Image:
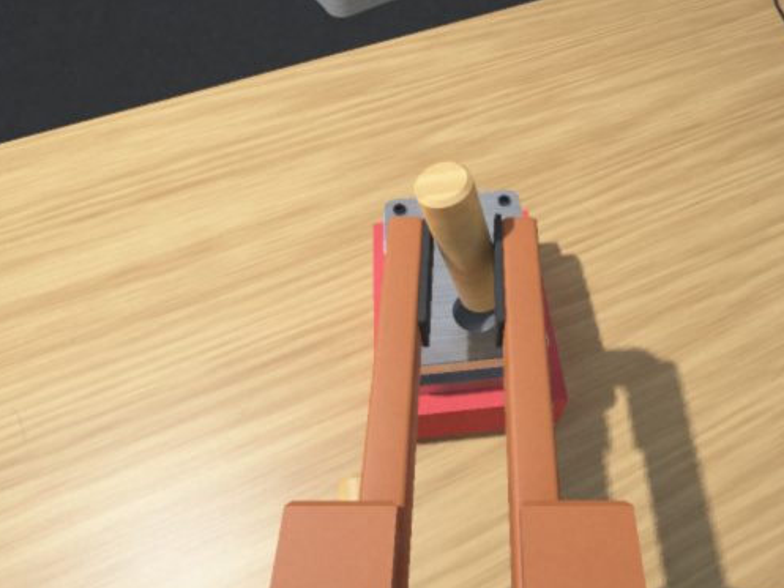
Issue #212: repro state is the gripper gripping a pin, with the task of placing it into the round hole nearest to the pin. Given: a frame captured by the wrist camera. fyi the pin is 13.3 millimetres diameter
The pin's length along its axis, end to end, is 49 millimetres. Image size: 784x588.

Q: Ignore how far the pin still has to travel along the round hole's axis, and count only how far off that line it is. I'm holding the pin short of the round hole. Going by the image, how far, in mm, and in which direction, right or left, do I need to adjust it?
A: 2.0 mm, left

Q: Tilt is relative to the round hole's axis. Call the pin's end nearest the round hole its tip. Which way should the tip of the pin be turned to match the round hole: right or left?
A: Left

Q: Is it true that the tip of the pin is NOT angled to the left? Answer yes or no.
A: yes

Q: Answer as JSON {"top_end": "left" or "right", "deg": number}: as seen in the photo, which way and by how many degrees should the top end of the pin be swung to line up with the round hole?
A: {"top_end": "right", "deg": 12}
